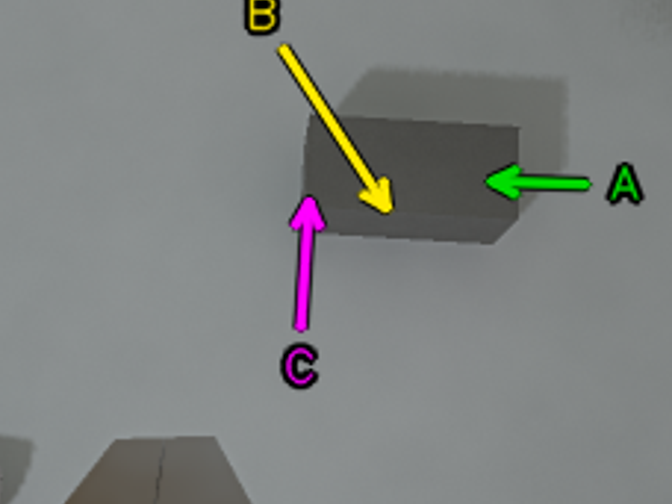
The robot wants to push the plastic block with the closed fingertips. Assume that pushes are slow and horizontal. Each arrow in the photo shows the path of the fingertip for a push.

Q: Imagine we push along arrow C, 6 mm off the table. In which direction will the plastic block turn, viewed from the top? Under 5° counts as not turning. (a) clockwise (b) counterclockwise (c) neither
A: a
